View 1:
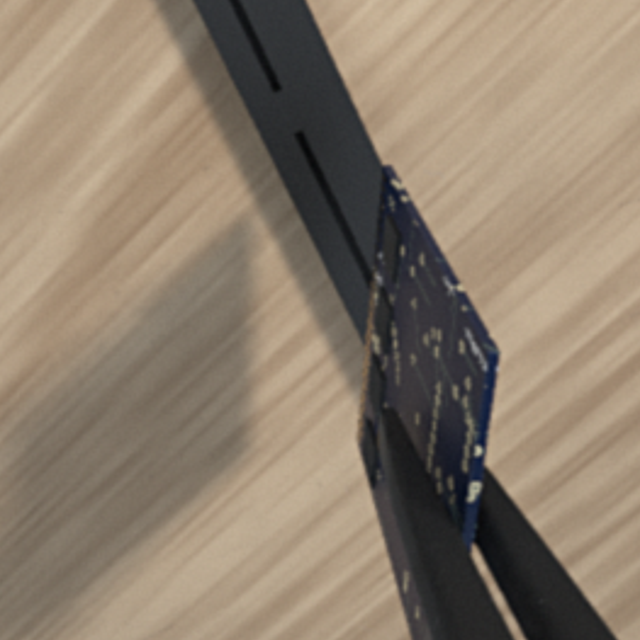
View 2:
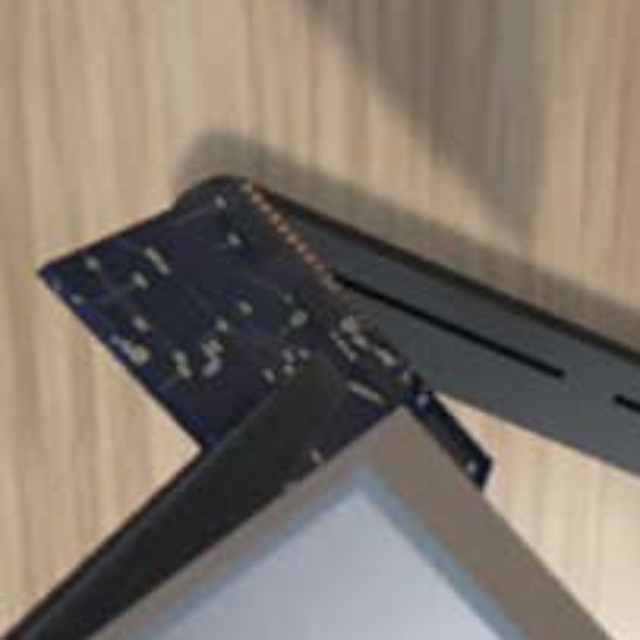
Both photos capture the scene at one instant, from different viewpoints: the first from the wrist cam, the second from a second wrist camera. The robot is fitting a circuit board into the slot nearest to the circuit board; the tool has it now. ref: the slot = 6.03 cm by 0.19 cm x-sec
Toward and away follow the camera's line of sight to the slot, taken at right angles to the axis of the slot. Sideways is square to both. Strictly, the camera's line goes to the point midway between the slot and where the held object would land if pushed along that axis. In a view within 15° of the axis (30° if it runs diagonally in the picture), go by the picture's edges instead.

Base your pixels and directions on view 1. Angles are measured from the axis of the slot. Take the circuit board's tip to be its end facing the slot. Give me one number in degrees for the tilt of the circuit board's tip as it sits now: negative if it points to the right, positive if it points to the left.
-5°
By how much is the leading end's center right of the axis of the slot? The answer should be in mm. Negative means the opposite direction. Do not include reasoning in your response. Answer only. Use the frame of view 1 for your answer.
-2.9
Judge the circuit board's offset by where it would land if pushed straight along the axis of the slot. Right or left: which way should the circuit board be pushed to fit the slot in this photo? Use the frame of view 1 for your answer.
It should be pushed to the right.
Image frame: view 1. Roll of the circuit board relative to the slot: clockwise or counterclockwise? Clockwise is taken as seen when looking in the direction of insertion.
clockwise
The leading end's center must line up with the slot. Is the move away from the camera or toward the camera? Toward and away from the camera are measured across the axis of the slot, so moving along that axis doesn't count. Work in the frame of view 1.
toward
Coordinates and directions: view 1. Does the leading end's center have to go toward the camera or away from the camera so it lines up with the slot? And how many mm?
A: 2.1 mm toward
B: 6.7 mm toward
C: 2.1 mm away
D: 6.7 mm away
A
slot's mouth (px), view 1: (356, 252)
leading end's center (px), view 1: (373, 308)
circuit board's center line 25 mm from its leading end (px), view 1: (401, 384)
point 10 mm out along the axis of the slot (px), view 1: (369, 273)
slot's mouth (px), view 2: (404, 308)
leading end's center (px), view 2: (369, 325)
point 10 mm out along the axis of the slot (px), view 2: (390, 327)
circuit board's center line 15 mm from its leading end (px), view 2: (345, 353)
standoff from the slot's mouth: 18.6 mm
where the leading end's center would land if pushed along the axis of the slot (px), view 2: (398, 289)
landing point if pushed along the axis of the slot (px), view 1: (348, 266)
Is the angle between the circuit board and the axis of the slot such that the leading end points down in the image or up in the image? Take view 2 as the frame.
down
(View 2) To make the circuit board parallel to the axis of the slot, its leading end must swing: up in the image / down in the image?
up
